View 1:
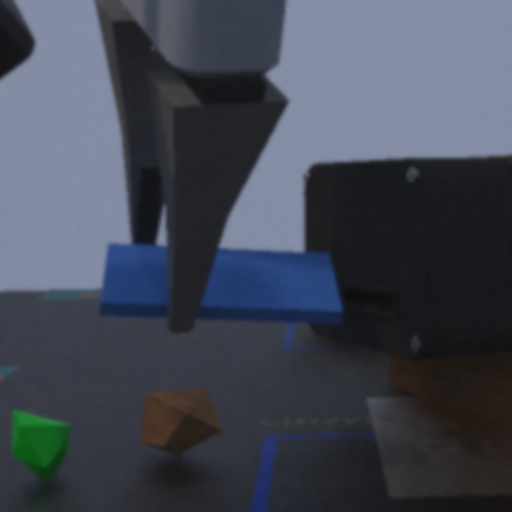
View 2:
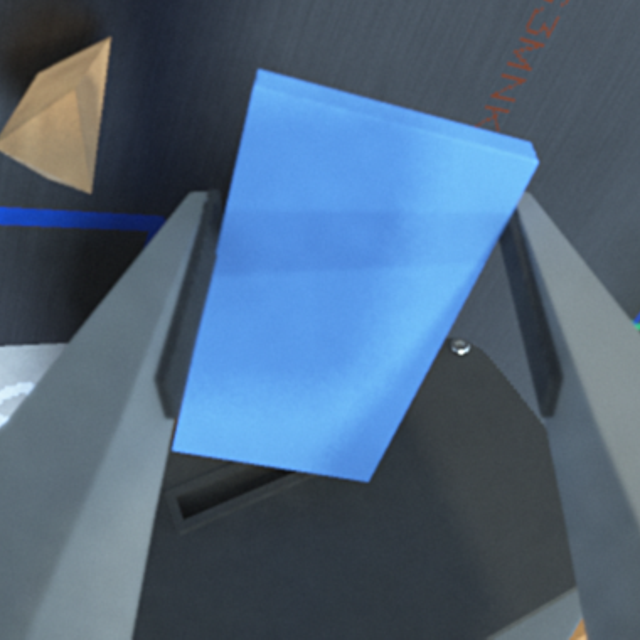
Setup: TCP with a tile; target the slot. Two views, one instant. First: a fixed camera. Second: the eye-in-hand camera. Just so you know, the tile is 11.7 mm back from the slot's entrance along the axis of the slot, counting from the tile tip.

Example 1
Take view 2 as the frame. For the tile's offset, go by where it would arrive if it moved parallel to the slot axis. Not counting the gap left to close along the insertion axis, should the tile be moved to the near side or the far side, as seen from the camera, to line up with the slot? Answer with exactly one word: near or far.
far
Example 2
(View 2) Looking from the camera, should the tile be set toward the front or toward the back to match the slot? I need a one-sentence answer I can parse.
It should be set toward the back.
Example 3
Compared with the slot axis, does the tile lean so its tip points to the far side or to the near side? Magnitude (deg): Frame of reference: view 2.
0°
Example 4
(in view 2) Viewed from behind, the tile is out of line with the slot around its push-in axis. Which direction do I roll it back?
Counterclockwise
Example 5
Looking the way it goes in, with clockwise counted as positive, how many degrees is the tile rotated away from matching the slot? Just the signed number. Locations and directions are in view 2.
+27
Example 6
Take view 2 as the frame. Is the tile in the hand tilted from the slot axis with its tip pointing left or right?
left
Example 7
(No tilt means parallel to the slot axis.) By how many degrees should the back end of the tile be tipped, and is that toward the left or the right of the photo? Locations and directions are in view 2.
16°, toward the left.
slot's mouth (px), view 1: [367, 299]
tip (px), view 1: [335, 287]
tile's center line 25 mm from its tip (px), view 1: [258, 284]
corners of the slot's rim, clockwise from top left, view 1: [343, 286], [392, 295], [393, 312], [344, 302]
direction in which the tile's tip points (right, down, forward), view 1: [0.98, 0.07, 0.16]
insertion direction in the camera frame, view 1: [0.91, 0.04, 0.42]
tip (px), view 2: [273, 455]
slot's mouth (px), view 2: [270, 469]
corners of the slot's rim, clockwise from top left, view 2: [175, 496], [348, 424], [359, 444], [183, 520]
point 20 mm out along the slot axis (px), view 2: [263, 410]
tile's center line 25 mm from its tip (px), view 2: [306, 369]
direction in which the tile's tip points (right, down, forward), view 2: [-0.29, 0.75, 0.59]
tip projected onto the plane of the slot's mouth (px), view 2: [277, 488]
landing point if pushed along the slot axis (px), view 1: [367, 285]
